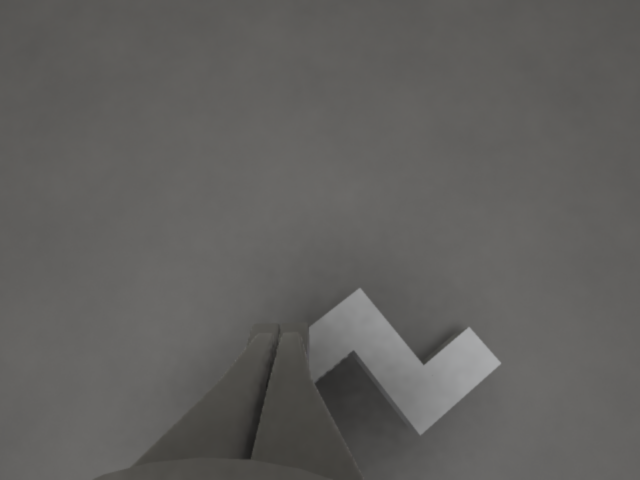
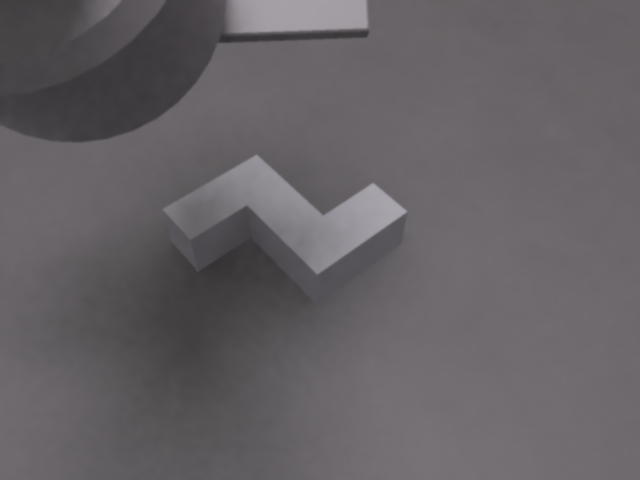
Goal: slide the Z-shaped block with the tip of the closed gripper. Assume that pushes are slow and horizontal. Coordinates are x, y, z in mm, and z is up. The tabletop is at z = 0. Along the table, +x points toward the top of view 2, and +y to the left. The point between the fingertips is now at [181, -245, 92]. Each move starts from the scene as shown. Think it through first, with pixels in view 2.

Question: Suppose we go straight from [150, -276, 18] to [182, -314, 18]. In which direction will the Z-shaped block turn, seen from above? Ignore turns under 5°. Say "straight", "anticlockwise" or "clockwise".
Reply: Center of mass: [285, 227]
Path: [249, 274] to [339, 215]
Looking along the push, its line passes 14 mm right of the center of mass.
Pushing on the right turns it counterclockwise.
Answer: anticlockwise

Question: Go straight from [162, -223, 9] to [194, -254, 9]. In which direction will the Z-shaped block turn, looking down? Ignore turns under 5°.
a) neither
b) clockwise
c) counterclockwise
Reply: Center of mass: [285, 227]
Path: [132, 263] to [212, 207]
Looking along the push, its line passes 35 mm left of the center of mass.
Pushing on the left turns it clockwise.
Answer: b

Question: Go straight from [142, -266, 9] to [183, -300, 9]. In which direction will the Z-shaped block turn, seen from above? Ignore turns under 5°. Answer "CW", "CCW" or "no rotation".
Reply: Center of mass: [285, 227]
Path: [228, 302] to [307, 226]
Looking along the push, its line passes 6 mm right of the center of mass.
Pushing on the right turns it counterclockwise.
Answer: CCW

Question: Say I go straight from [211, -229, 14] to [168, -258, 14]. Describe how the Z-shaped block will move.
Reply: Center of mass: [285, 227]
Path: [160, 172] to [212, 244]
Looking along the push, its line passes 33 mm right of the center of mass.
Pushing on the right turns it counterclockwise.
Answer: It slides, and turns counterclockwise by about 35° (seen from above).

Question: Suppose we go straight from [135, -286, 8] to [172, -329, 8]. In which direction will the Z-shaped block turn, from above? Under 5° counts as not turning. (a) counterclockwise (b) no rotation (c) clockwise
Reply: Center of mass: [285, 227]
Path: [273, 317] to [373, 246]
Looking along the push, its line passes 32 mm right of the center of mass.
Pushing on the right turns it counterclockwise.
Answer: a
